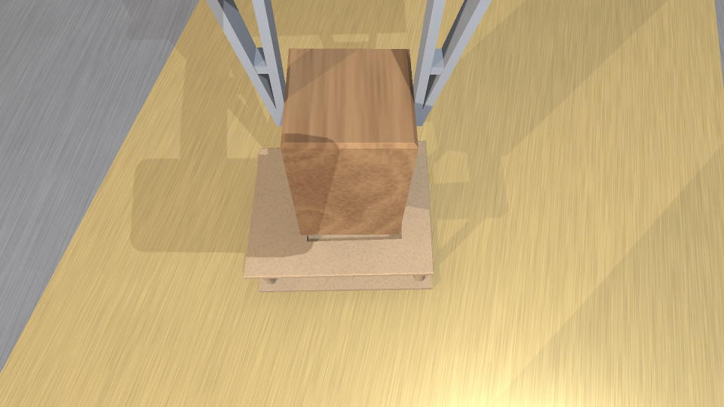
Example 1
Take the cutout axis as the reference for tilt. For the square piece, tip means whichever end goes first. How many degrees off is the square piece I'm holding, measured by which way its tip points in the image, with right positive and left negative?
-7°

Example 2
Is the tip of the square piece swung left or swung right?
It's swung left.

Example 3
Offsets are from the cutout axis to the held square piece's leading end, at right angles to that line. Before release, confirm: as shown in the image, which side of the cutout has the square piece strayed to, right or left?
Left

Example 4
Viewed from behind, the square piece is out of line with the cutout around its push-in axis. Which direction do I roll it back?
Clockwise

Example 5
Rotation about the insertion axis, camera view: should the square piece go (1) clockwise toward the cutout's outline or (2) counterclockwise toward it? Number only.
1

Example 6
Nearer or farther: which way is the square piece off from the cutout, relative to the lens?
Nearer

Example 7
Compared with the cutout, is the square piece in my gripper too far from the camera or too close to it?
It's too close to the camera.

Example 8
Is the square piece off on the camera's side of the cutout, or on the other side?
the camera's side
